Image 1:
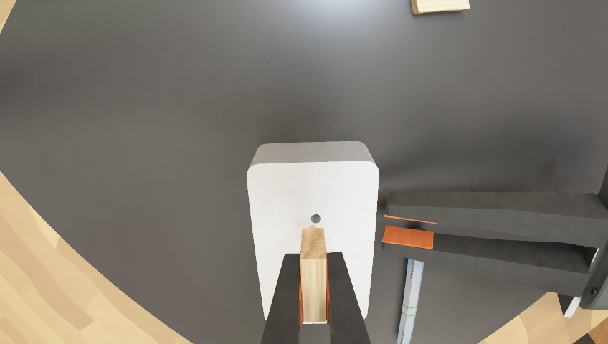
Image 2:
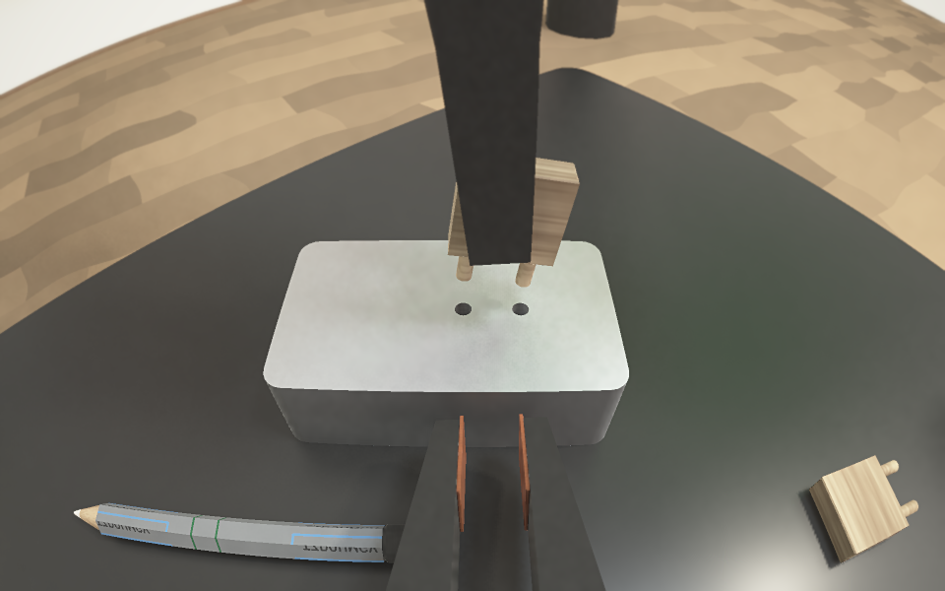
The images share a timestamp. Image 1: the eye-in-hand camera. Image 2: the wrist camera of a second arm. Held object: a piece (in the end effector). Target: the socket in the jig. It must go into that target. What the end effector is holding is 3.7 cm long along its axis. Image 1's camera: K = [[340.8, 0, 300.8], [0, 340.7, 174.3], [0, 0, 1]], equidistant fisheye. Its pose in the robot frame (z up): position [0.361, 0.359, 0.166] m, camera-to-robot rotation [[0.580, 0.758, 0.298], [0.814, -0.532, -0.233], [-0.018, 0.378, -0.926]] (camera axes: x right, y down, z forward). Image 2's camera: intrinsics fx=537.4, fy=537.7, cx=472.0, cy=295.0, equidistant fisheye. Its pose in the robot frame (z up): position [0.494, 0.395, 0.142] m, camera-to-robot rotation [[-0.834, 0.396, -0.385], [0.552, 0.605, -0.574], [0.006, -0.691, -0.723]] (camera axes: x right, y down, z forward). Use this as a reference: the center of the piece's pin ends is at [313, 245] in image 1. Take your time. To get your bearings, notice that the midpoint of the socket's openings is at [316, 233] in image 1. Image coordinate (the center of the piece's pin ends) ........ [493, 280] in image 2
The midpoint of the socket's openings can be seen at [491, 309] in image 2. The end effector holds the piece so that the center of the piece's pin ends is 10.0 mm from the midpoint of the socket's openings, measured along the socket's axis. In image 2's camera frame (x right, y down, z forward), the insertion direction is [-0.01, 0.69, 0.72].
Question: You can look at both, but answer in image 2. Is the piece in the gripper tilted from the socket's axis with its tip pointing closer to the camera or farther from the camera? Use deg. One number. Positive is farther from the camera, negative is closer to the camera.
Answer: -1

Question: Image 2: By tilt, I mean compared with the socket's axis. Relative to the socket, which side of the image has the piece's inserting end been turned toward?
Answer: Left
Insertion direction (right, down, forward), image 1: [0.02, -0.38, 0.93]

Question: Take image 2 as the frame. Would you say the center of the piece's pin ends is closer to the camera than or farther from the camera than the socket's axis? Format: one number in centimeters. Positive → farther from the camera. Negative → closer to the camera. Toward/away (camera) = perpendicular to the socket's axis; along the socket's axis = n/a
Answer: 0.1

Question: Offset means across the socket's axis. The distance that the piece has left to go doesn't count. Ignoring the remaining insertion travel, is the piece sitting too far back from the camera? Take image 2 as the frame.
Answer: Yes.
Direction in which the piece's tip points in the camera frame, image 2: [-0.14, 0.69, 0.71]
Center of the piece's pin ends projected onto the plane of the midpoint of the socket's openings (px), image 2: [491, 305]
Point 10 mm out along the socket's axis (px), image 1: [316, 245]
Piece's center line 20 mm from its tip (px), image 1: [313, 268]
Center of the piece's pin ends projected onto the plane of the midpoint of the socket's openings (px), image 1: [313, 233]
